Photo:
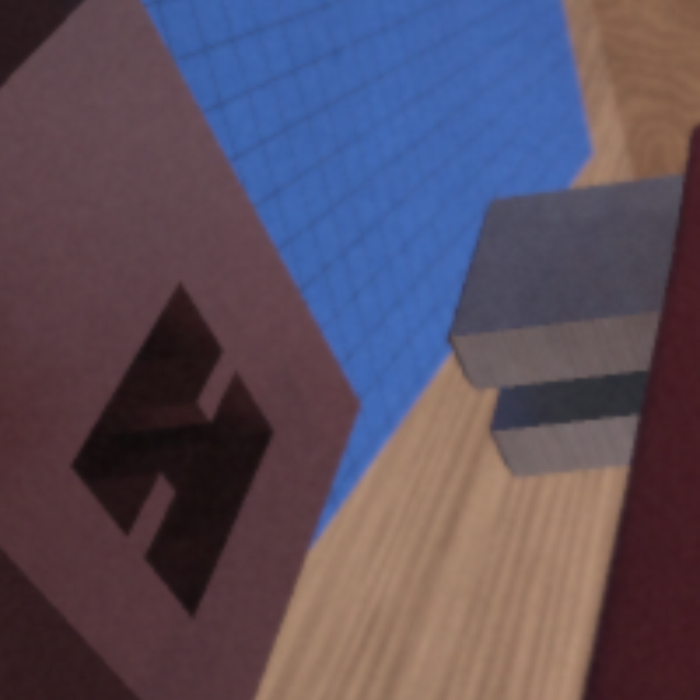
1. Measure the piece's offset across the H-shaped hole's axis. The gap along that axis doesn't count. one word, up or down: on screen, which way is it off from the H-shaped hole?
up
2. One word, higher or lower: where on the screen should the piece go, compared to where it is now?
lower
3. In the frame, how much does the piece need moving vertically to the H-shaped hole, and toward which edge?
7 mm, toward the bottom edge
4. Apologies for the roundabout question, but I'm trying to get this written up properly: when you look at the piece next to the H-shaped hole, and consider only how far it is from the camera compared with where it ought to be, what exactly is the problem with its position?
It's too far from the camera
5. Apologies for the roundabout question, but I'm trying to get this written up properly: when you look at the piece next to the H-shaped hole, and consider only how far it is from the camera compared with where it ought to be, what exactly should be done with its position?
Move it closer to the camera
